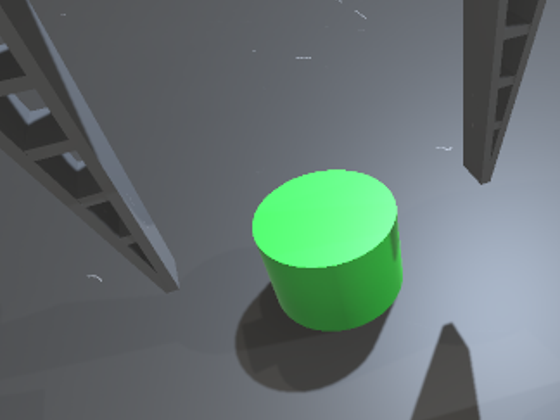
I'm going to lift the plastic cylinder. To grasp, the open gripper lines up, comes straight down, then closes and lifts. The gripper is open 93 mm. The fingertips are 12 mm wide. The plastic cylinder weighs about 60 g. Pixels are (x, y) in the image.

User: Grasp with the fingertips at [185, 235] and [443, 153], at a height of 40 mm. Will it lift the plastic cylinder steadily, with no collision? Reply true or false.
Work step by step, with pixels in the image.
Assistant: Way in: clear.
Between the pads: nothing. They close 6 mm short of it.
Answer: false
